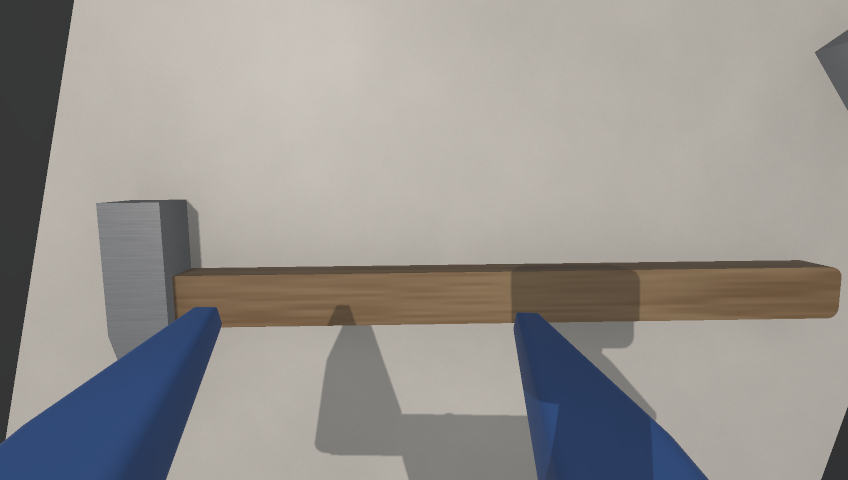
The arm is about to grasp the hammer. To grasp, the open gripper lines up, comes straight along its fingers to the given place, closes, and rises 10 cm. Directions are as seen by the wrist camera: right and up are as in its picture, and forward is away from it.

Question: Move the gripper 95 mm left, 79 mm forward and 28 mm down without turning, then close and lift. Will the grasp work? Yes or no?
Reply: Yes
